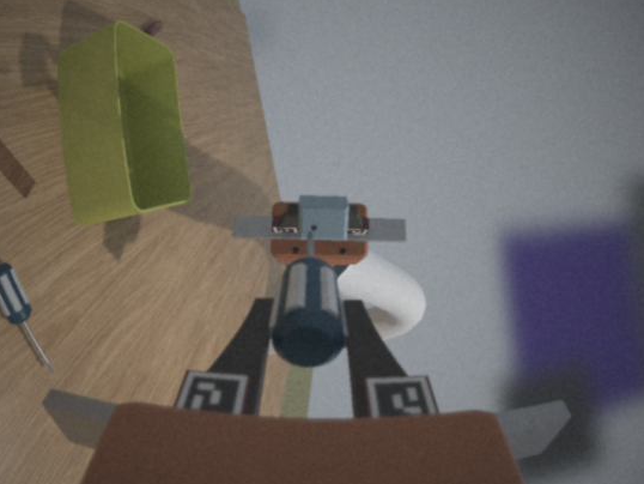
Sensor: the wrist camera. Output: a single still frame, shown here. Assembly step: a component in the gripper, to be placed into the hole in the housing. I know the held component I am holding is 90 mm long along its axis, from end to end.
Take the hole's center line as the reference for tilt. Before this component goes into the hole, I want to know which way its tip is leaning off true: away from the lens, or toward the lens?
Away from the lens
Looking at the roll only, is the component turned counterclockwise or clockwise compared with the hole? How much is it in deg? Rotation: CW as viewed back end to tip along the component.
Can't tell exactly from this view: probably between 52° clockwise and 5° clockwise. I'd look again from closer, or from another side.
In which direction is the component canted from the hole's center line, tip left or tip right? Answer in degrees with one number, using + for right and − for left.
0
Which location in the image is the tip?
(310, 233)
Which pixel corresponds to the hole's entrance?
(313, 228)
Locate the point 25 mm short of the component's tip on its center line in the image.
(310, 253)
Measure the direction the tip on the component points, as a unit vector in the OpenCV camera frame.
[0.03, -0.41, 0.91]
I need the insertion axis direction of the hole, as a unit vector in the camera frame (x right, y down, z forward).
[0.03, -0.45, 0.89]
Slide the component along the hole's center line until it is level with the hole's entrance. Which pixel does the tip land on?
(310, 227)
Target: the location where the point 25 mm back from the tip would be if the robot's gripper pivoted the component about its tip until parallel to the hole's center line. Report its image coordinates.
(310, 255)
